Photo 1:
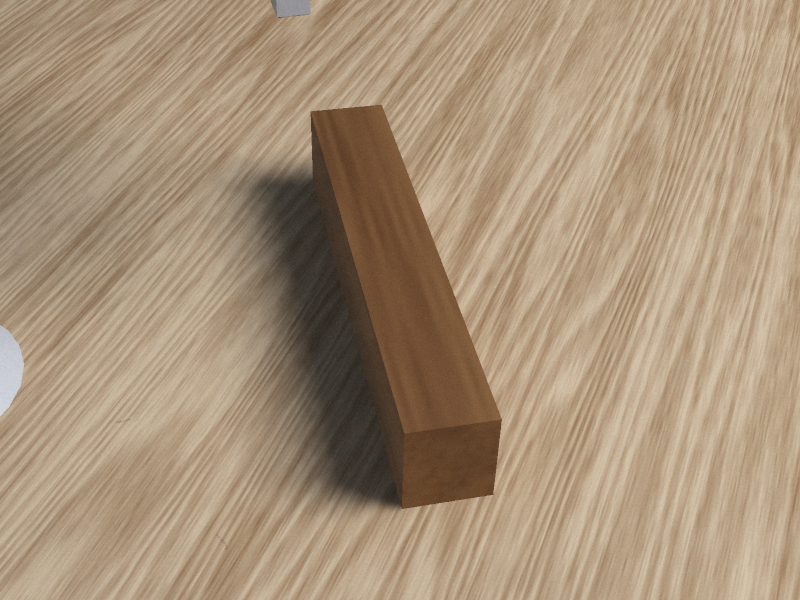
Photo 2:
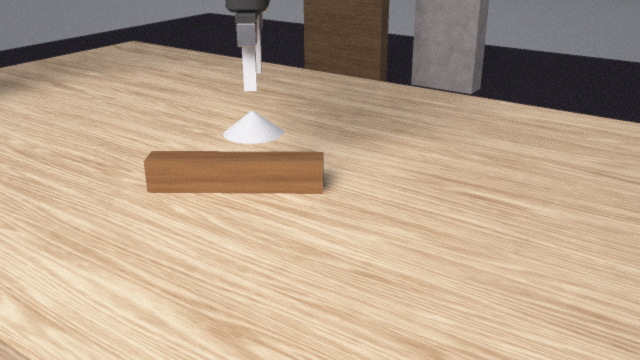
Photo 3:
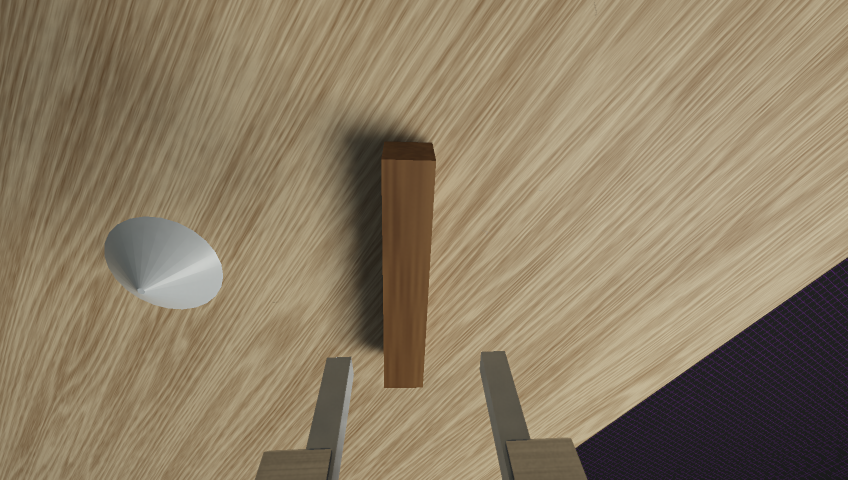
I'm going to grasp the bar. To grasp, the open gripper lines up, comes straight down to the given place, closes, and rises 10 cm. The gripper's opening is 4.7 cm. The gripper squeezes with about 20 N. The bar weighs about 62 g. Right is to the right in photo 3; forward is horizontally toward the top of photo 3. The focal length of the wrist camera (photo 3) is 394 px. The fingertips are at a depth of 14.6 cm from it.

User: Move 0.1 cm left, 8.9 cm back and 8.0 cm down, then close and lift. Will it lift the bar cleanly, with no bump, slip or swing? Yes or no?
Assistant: Yes

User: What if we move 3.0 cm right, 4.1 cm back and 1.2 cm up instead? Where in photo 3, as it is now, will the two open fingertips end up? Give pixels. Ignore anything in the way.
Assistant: [435, 460] and [552, 455]

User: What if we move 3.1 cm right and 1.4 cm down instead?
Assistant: [433, 336] and [549, 331]
